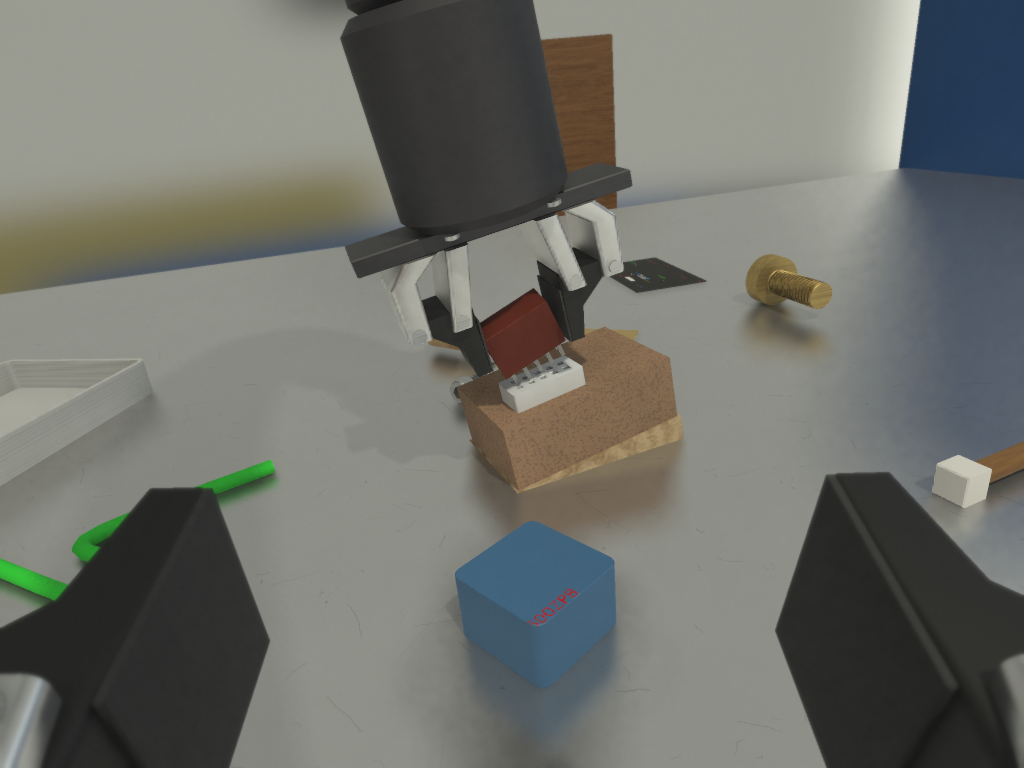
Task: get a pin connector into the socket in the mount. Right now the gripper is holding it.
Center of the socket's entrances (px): [540, 374]
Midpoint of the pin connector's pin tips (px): [538, 365]
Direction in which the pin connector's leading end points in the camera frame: [0.40, 0.64, 0.66]
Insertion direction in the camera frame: [0.22, 0.87, 0.44]
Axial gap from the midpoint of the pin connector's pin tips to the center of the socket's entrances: 4.0 mm
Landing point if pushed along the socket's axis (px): [540, 374]
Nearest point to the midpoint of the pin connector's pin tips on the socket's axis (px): [538, 365]
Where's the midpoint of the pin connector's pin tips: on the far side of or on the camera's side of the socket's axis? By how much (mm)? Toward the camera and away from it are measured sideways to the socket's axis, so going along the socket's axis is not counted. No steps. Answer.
0.0 mm
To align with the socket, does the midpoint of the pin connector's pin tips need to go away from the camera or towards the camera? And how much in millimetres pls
0.0 mm
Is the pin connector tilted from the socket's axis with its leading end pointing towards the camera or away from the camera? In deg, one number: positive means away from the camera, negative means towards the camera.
17
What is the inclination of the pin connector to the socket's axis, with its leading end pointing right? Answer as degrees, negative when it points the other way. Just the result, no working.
13
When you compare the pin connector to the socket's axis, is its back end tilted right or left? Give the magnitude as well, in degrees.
13° left
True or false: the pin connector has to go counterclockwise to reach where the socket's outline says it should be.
True.
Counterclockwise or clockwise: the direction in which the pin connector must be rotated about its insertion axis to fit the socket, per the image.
counterclockwise
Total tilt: 21°
